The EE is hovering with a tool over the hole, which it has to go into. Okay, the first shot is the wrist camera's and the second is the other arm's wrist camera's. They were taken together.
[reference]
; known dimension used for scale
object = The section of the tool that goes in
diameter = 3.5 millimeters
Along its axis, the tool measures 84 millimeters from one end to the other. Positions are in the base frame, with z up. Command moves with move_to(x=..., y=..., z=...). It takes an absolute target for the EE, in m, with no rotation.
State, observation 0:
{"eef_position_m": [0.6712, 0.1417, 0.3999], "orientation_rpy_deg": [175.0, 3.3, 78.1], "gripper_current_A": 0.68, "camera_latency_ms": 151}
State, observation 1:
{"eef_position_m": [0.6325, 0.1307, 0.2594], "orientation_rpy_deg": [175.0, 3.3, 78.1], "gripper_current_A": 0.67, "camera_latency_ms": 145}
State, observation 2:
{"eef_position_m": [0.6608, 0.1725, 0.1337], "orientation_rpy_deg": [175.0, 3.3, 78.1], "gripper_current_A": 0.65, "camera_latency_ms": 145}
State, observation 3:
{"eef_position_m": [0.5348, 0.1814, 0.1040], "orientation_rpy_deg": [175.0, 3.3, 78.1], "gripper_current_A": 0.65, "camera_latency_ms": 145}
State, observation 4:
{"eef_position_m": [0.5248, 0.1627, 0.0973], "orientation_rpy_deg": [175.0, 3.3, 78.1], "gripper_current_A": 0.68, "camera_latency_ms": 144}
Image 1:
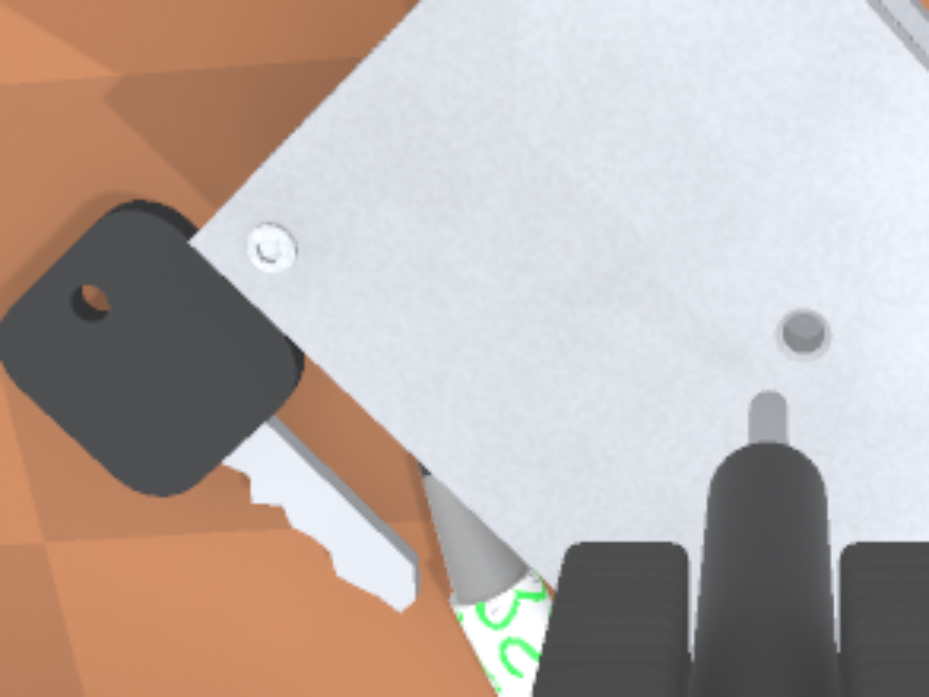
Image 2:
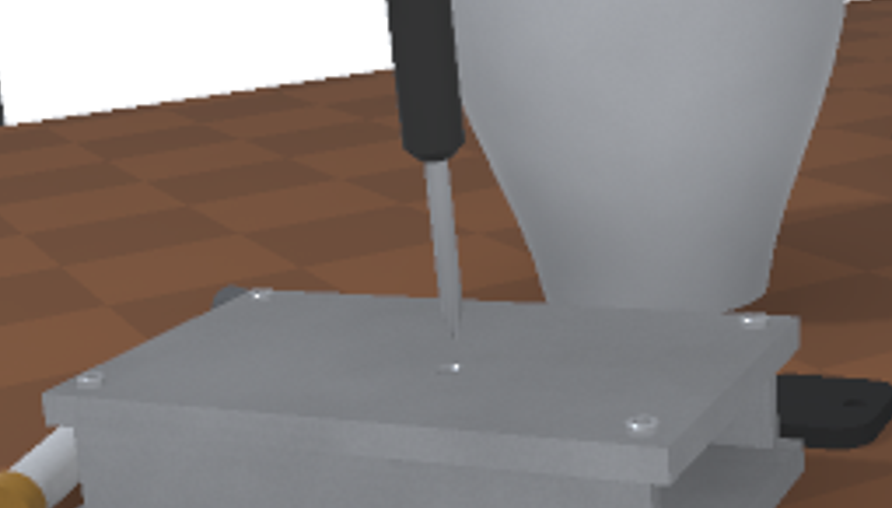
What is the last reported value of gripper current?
0.68 A

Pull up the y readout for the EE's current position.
0.1627 m

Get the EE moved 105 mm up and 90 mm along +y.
move_to(x=0.5248, y=0.2527, z=0.2023)
